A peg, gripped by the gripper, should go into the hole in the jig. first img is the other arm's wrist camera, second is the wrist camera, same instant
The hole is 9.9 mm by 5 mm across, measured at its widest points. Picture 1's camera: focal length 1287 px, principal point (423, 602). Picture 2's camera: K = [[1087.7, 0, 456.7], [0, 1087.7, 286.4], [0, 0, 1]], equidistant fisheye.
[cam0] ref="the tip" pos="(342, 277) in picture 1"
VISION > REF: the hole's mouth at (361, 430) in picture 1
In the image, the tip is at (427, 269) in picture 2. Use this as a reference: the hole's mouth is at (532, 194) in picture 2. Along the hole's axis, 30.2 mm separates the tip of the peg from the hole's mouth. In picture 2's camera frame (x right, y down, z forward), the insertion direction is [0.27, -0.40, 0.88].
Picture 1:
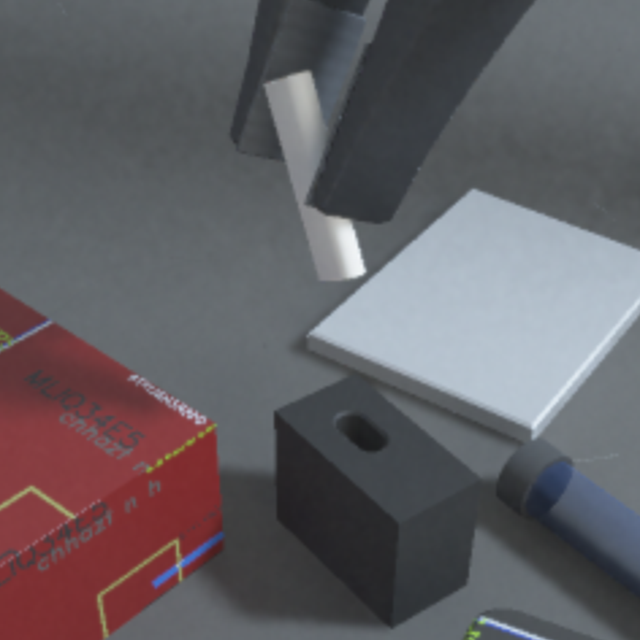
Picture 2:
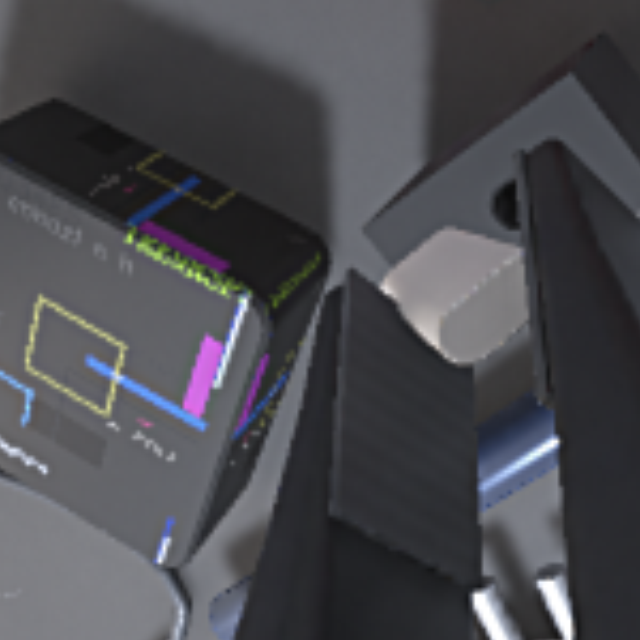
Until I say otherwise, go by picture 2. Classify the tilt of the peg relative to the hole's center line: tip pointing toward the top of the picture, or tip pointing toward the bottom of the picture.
down
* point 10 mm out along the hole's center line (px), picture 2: (512, 226)
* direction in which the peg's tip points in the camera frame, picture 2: [-0.19, -0.11, 0.98]
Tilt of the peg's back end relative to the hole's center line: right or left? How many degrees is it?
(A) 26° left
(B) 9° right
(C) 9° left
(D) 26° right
D
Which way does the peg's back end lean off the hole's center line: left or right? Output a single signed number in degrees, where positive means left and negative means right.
-26
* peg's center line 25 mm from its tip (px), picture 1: (290, 90)
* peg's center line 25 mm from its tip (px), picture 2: (492, 305)
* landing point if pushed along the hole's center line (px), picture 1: (338, 441)
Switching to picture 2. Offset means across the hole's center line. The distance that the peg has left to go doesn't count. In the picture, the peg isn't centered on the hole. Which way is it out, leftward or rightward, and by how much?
Leftward, 2.7 mm
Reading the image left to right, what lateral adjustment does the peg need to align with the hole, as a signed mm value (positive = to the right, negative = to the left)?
+2.7 mm
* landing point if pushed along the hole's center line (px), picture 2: (508, 161)
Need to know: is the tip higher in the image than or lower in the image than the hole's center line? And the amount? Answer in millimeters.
higher, 3.4 mm
